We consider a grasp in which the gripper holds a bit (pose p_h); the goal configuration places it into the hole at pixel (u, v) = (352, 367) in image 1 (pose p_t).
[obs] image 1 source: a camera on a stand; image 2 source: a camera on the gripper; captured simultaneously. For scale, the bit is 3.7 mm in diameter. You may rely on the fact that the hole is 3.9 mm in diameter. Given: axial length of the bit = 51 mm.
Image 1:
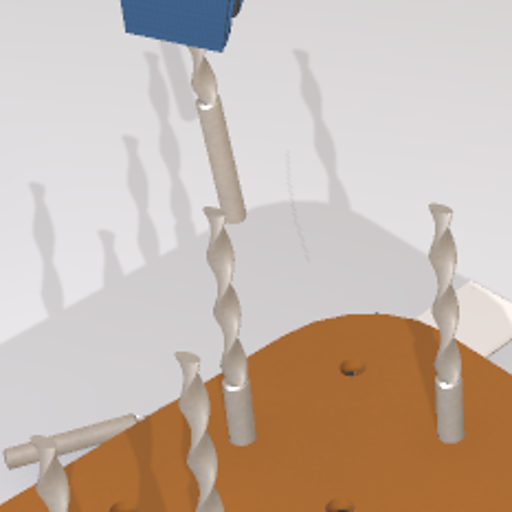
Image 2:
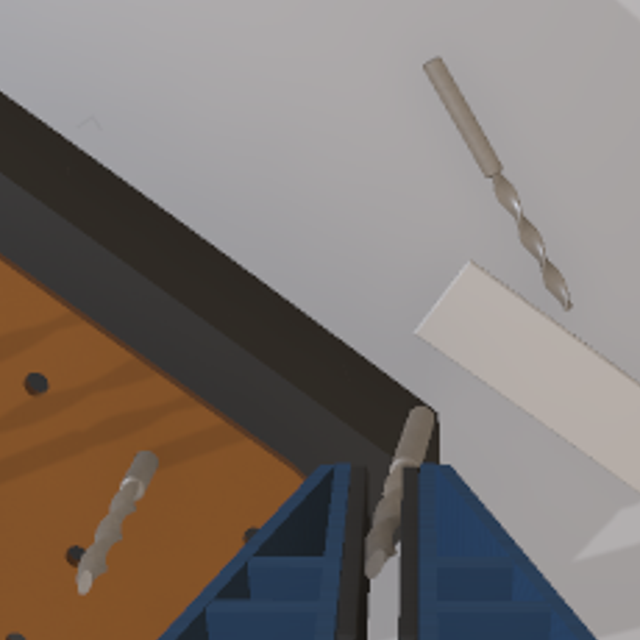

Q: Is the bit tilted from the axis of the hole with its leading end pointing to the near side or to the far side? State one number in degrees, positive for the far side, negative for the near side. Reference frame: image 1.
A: 4

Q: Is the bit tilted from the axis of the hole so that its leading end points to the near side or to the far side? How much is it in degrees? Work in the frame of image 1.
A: 4 degrees to the far side

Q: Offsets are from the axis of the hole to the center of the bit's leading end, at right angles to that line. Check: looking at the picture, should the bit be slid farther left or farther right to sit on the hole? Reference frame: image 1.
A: Farther right

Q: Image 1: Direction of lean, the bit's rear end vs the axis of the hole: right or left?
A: left

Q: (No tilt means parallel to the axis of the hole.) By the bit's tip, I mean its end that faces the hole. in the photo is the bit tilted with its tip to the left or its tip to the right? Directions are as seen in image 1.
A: right

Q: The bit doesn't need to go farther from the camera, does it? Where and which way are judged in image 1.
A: No, it doesn't.

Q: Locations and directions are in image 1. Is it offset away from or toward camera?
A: Away
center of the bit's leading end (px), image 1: [235, 218]
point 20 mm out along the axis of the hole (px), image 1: [343, 256]
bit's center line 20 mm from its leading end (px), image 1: [211, 115]
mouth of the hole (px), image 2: [255, 538]
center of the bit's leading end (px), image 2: [421, 417]
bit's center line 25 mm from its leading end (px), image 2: [402, 477]
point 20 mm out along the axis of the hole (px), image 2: [238, 601]
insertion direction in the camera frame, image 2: [0.00, -0.44, 0.90]
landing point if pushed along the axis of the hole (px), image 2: [421, 402]
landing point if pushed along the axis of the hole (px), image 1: [239, 252]
